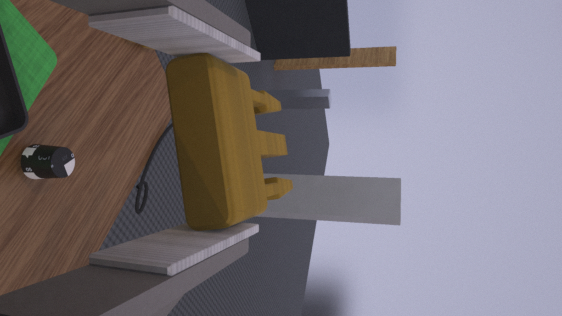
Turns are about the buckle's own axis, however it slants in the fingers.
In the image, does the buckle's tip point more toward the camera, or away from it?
Away
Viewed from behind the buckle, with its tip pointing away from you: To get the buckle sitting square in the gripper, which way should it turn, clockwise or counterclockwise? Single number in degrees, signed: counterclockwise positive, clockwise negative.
-10
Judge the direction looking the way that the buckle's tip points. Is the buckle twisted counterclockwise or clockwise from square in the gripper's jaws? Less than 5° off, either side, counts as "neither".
Counterclockwise
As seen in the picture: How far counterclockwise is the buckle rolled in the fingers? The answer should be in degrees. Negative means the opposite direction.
10
